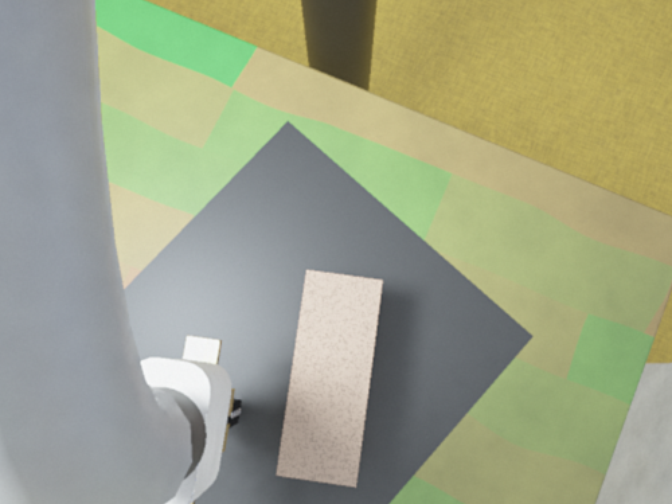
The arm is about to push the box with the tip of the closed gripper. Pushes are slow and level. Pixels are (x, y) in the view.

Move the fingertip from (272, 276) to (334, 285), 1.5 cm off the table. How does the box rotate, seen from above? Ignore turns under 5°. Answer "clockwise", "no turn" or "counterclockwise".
clockwise
